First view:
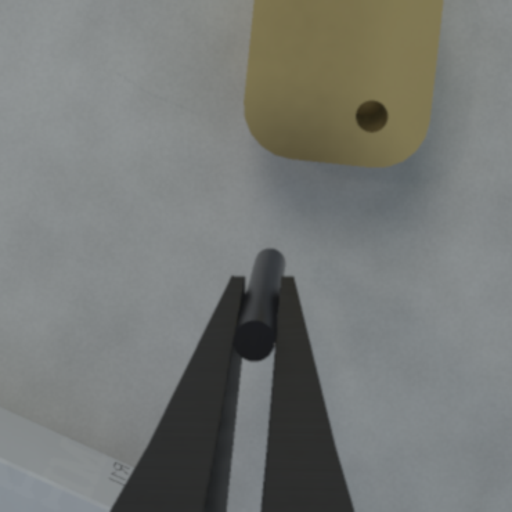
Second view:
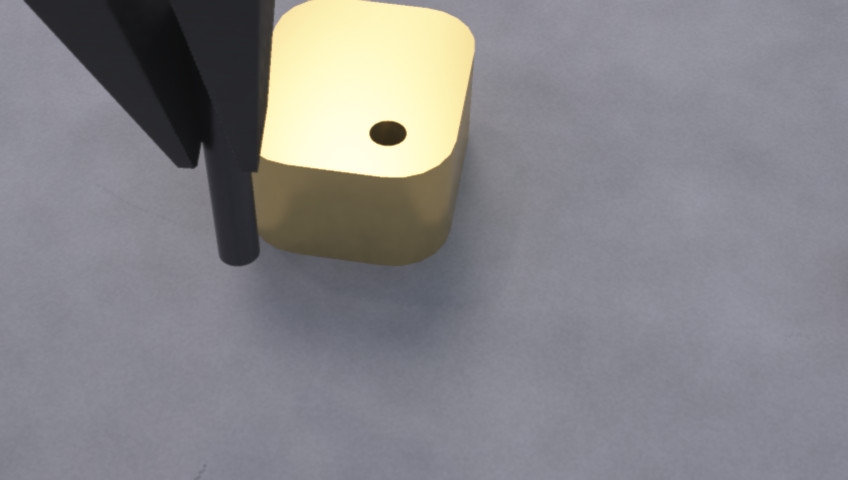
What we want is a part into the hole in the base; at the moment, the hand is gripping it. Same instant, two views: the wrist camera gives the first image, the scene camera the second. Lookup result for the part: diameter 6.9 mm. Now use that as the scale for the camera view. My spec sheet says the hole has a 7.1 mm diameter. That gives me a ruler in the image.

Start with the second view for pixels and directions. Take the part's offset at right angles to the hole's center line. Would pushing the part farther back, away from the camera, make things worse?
No
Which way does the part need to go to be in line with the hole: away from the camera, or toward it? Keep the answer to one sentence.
It needs to go away from the camera.
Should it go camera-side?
No.
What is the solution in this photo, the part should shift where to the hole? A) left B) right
B
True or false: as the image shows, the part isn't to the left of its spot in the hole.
False
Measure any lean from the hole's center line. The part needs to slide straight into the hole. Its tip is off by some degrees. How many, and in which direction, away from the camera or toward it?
4.1 degrees, toward the camera.
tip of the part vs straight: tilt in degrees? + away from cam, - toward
-4.1°
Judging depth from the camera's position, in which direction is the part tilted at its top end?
Away from the camera's position
